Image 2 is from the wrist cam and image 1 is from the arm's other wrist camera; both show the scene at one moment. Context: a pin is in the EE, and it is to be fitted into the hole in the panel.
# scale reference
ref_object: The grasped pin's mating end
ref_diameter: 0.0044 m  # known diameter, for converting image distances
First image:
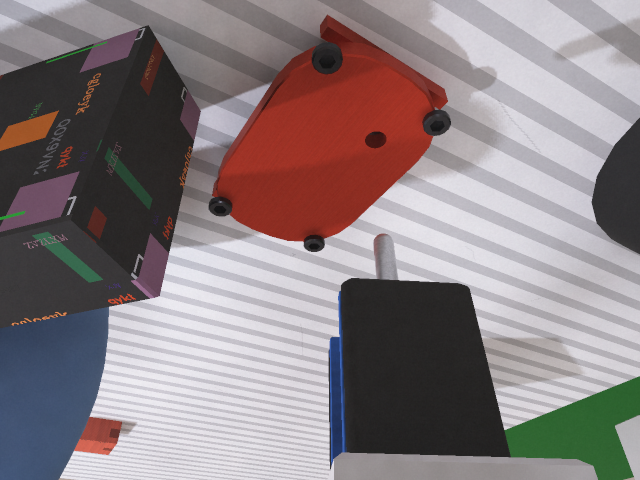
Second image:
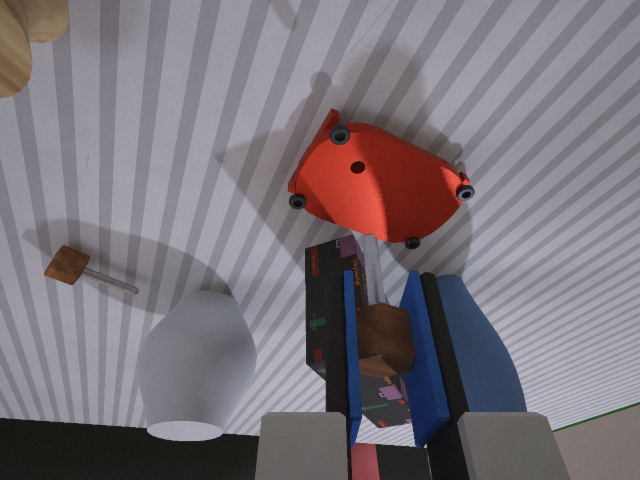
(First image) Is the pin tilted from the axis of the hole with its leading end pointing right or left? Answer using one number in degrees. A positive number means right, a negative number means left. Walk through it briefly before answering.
Leading end at (382, 236)
10 mm back along its center line: (386, 272)
If it were straight, that would be at (387, 274)
The difference has a component of 0.2 px left
At about 4.97 px/mm, that's 0.2 / 4.97 = 0.0 mm
Its tail end leans asin(0.0 / 10) = 0° that way
Answer: 0
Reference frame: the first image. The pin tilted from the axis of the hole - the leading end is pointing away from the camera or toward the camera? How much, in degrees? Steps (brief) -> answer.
If it were straight, the pin would be seen about 51° from end-on
It's seen about 48° from end-on
Its tail end leans 51 - 48 = 3° toward the camera, so its leading end points away from the camera
Answer: Away, 3°
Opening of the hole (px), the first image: (375, 139)
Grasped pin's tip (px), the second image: (369, 235)
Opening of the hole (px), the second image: (357, 167)
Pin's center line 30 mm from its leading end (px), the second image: (379, 326)
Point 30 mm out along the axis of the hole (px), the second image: (368, 227)
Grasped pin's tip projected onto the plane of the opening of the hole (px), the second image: (357, 170)
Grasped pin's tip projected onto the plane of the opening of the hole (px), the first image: (371, 139)
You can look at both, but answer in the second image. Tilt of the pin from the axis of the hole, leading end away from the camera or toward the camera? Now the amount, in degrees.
0°
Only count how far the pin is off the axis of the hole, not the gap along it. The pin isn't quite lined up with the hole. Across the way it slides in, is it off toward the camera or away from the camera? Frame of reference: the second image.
away
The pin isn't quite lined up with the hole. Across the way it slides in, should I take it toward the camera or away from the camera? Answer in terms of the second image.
toward
